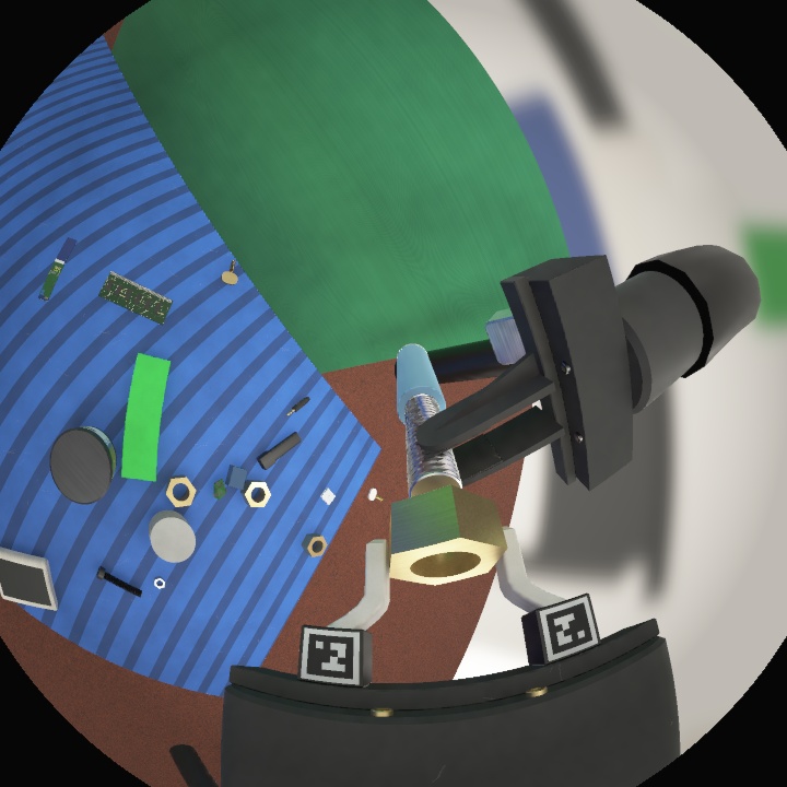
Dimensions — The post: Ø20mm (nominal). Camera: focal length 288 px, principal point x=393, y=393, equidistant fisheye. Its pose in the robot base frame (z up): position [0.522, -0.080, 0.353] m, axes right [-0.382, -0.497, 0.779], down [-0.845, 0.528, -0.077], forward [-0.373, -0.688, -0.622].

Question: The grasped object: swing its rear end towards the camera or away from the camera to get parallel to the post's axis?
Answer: towards
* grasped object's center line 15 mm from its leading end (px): x=445, y=560

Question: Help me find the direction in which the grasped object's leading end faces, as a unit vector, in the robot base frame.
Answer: [0.16, -0.86, -0.48]
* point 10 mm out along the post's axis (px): x=439, y=514
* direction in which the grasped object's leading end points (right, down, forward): [0.00, -0.56, 0.83]
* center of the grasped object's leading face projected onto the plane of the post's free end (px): x=436, y=494
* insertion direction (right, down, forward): [0.01, -0.39, 0.92]
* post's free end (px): x=436, y=494

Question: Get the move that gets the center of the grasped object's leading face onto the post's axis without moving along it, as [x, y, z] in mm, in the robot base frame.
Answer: [-0.1, 0.0, 0.0]
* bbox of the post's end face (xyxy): [410, 475, 461, 511]
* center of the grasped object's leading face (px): x=440, y=518
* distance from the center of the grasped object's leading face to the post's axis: 0.1 mm
